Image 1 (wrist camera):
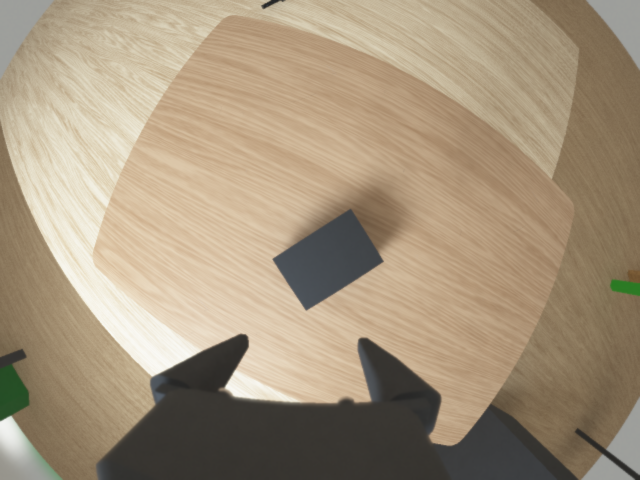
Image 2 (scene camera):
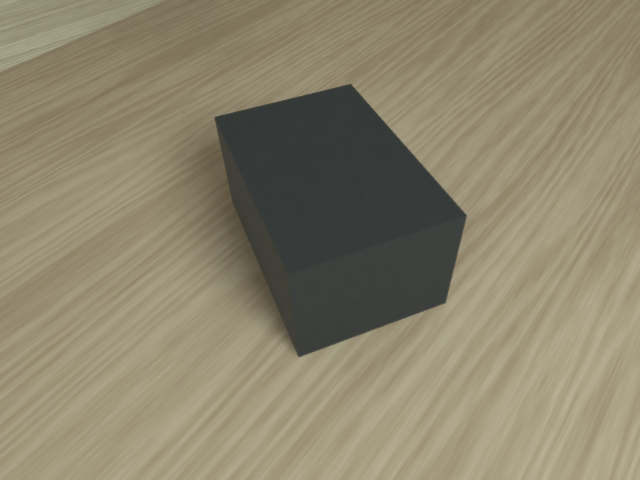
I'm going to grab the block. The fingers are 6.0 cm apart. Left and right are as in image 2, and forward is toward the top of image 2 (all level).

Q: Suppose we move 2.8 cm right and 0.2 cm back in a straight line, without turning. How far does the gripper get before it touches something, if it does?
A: All the way
